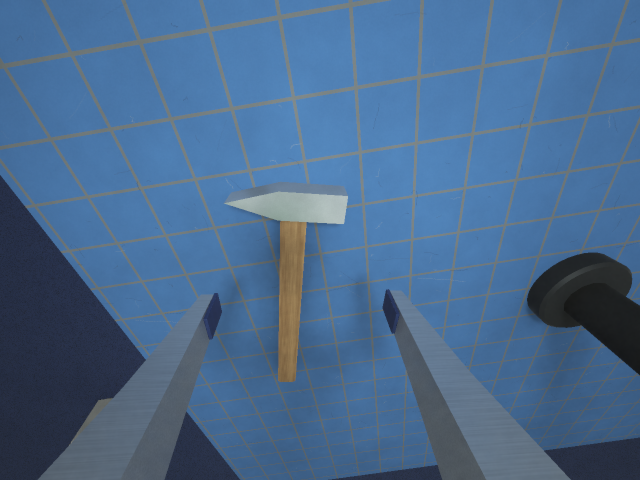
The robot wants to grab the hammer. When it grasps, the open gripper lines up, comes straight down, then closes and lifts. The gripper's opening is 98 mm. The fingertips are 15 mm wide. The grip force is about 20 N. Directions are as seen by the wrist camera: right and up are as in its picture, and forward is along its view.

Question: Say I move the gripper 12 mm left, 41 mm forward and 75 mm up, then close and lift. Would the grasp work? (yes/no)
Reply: no
